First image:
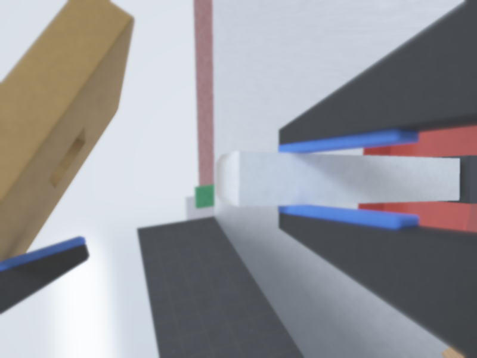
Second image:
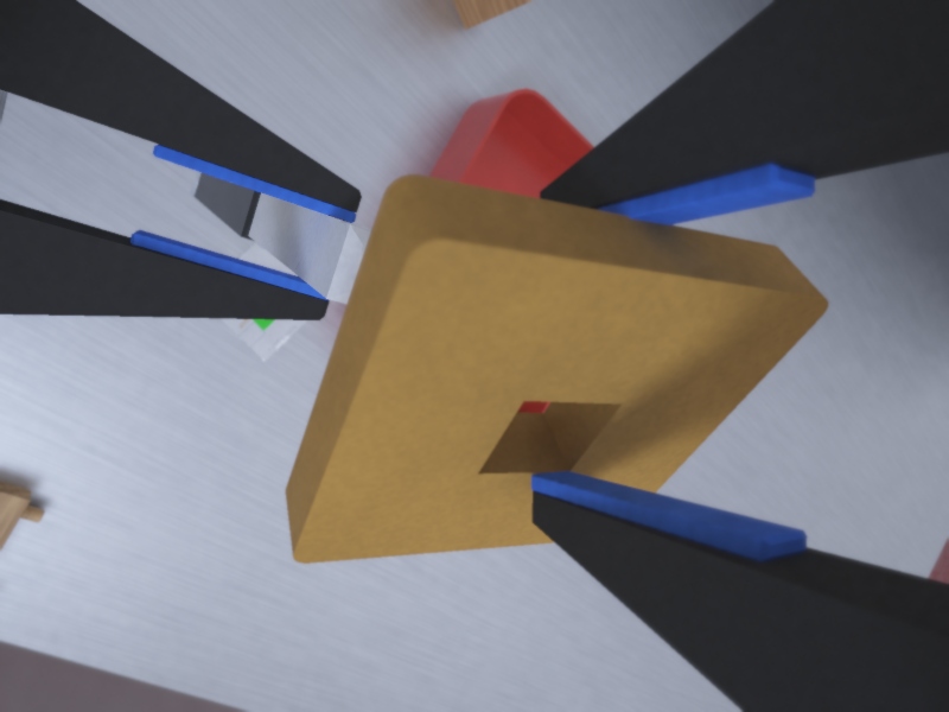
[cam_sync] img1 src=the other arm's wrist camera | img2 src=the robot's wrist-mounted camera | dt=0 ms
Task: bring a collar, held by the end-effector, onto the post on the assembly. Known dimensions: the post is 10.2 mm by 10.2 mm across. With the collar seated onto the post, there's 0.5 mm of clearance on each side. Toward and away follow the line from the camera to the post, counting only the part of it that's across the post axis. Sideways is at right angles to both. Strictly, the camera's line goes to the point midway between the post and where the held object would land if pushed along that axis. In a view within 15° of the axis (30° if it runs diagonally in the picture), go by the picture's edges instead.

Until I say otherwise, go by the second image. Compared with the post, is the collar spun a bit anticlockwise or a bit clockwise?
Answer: anticlockwise
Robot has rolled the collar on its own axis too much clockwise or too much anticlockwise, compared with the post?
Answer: anticlockwise
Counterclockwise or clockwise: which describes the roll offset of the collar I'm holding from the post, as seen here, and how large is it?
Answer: Counterclockwise, 11°.
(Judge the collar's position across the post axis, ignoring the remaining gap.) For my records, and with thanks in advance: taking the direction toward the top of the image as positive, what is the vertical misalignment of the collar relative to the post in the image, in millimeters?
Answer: -2 mm
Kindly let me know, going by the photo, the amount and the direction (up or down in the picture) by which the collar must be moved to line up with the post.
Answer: Up, 2 mm
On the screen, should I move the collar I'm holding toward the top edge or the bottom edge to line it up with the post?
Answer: top
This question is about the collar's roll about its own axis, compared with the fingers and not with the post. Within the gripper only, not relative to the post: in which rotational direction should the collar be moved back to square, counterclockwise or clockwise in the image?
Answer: Counterclockwise
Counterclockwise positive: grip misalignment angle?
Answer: -3°
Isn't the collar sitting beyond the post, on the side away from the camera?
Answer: Yes
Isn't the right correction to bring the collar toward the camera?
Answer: Yes
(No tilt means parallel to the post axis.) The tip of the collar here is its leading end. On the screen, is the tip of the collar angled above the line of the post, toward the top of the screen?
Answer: Yes
